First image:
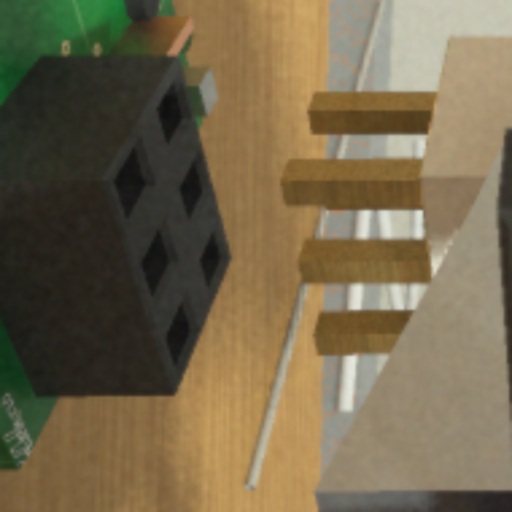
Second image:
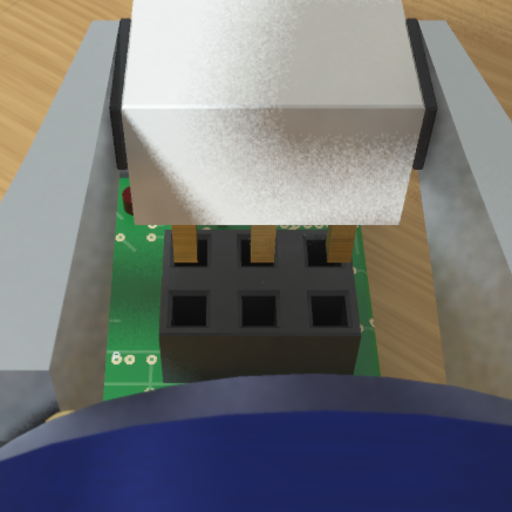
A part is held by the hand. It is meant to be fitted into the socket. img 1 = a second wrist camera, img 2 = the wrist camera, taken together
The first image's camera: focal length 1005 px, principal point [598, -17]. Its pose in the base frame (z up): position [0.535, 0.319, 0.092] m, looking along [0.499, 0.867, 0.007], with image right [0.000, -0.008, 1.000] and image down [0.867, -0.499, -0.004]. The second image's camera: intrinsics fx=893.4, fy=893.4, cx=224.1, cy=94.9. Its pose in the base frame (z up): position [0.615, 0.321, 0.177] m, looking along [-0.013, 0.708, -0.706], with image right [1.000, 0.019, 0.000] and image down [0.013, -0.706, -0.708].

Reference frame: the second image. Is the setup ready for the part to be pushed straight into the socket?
Yes. It's lined up and straight, so slide it straight in.
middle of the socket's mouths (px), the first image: [178, 224]
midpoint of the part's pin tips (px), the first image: [315, 223]
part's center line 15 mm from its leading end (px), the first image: [441, 223]
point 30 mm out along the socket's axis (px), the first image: [430, 223]
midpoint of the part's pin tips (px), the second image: [260, 222]
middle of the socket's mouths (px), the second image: [258, 278]
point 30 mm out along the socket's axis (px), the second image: [263, 167]
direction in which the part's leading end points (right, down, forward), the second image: [0.00, 0.71, 0.71]
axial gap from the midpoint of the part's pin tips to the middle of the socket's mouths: 16.3 mm
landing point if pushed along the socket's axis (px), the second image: [258, 278]
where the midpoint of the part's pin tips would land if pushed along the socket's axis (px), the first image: [178, 224]
